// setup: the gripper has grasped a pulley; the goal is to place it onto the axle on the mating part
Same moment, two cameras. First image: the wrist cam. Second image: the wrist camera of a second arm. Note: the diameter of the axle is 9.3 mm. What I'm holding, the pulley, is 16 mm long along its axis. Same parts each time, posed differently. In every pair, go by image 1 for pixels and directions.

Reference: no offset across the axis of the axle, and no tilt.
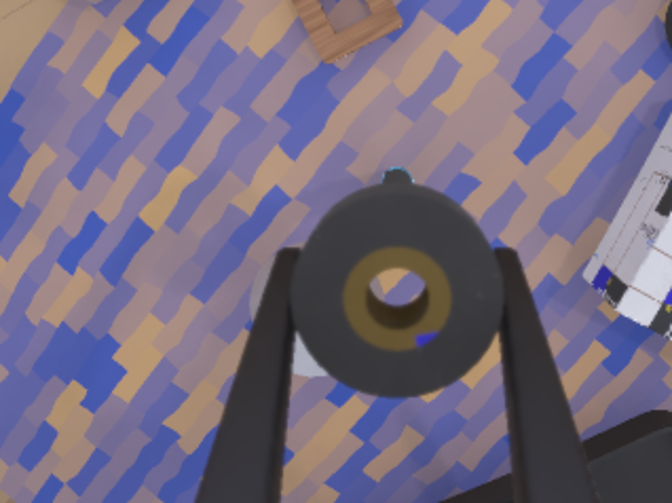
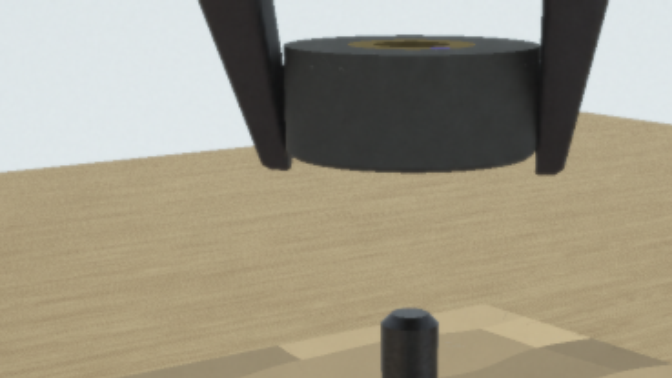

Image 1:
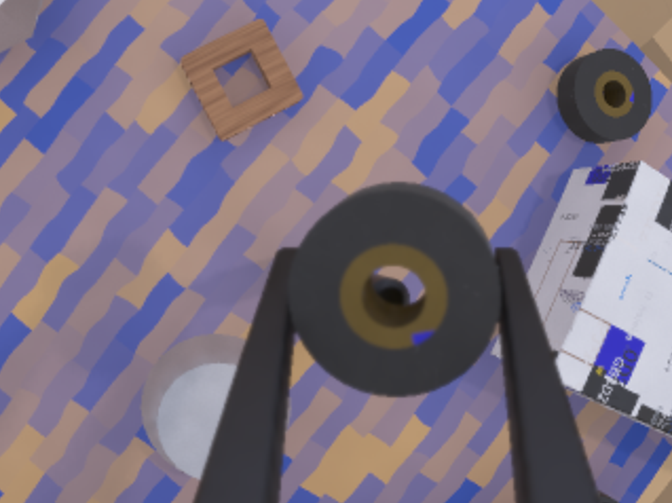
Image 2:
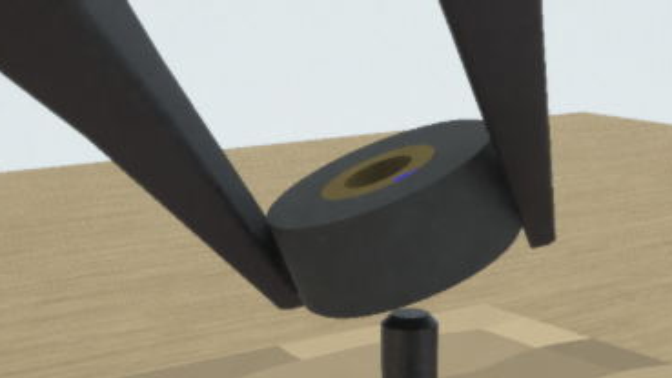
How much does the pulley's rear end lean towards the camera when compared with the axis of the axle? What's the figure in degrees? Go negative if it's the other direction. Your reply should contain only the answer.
16.9

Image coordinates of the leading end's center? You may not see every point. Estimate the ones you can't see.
(399, 277)

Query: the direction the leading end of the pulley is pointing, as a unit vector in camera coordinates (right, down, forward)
[0.08, -0.16, 0.98]

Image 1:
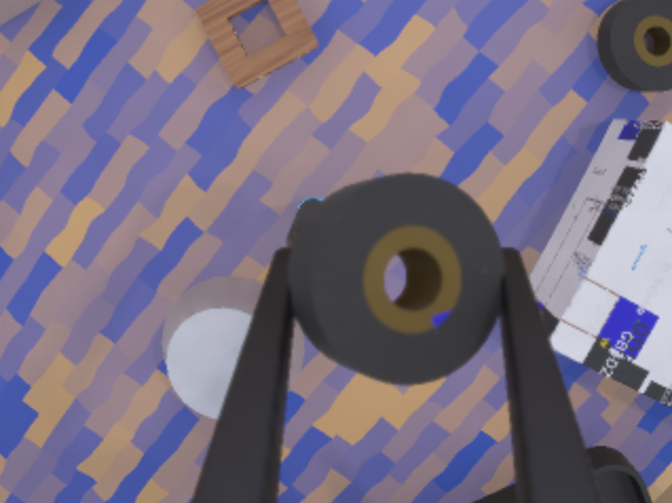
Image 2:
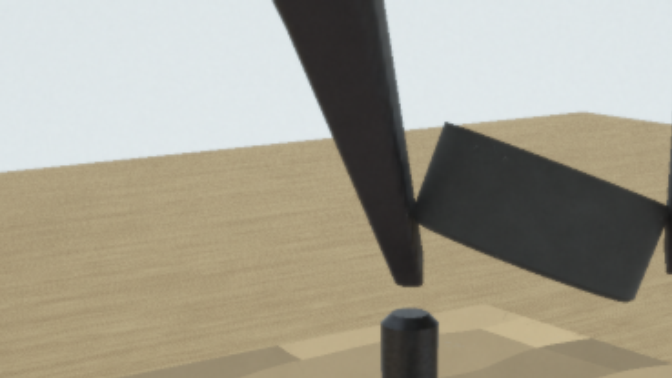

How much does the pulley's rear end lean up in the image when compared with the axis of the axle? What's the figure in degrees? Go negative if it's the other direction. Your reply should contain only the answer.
9.2

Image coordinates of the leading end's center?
(379, 276)

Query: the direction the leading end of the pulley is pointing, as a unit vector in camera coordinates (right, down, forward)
[-0.40, 0.02, 0.92]
